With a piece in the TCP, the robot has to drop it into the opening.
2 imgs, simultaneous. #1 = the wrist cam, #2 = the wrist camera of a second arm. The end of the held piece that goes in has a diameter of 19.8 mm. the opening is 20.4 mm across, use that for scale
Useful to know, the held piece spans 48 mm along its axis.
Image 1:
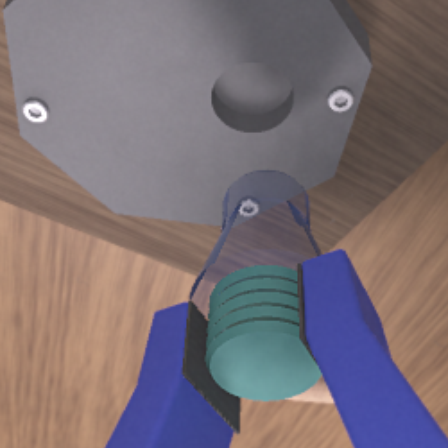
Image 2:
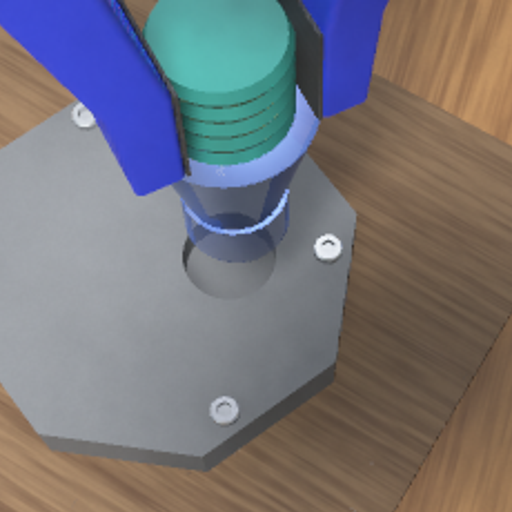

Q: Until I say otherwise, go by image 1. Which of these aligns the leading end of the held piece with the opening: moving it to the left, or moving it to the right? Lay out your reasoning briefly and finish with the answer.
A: Tip at x=265, y=203, opening at x=252, y=99
Gap along the axis ≈ 28.6 mm
Pushed straight in, it lands at x=266, y=121
Its miss has a component of 14.0 px to the right
Scale that way ≈ 4.02 px/mm
Offset = 14.0 / 4.02 = 3.5 mm
So: Left
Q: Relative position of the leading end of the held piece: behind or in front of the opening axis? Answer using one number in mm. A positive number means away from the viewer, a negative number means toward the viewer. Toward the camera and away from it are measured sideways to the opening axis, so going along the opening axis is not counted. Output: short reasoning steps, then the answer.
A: Image 1: tip at x=265, y=203, opening at x=252, y=99
Image 2: tip at x=237, y=219, opening at x=229, y=255
Let g be the gap along the axis, d the offset away from image 1's camera, and s the offset to the right in image 1
s ≈ 3.5 mm
In image 1 it looks 22.5 mm out along the axis: 0.6 g + 0.8 d - 0.01 s = 22.5
In image 2 it looks 6.3 mm out along the axis: 0.44 g - 0.89 d - 0.12 s = 6.3
Solving: g = 28.7 mm, d = 6.6 mm
So: 6.6
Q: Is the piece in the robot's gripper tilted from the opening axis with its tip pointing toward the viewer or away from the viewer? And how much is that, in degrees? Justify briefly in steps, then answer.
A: If it were straight, the piece would be seen about 45° from end-on
It's seen about 39° from end-on
Its tail end leans 45 - 39 = 6° toward the viewer, so its tip points away from the viewer
So: Away, 6°
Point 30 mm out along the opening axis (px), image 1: x=250, y=186
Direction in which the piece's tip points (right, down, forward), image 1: [0.02, -0.78, 0.63]
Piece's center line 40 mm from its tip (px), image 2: x=221, y=71
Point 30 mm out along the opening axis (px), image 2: x=218, y=184
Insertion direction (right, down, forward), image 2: [-0.01, 0.20, 0.98]
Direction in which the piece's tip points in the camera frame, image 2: [-0.01, 0.30, 0.95]
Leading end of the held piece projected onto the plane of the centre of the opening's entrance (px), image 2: x=245, y=283
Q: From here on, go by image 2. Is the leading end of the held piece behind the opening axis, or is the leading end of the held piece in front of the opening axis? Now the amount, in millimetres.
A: In front, 7.0 mm
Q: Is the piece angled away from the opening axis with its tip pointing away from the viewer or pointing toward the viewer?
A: Toward
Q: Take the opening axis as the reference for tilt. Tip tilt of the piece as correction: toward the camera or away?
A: As correction, the tip should be tilted 6° away from the camera.
